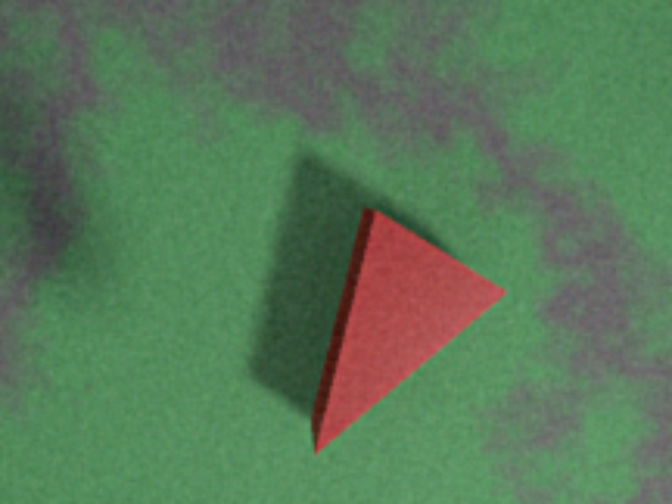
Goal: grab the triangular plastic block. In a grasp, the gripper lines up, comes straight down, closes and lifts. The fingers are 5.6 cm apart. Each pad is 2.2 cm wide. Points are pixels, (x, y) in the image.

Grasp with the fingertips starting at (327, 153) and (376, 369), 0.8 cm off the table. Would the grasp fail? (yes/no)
yes
